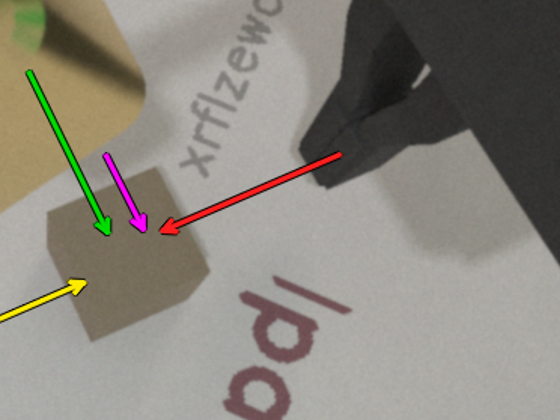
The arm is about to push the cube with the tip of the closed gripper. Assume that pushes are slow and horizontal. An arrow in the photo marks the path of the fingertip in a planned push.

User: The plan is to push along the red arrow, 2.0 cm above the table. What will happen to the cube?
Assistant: It slides along with almost no turn.
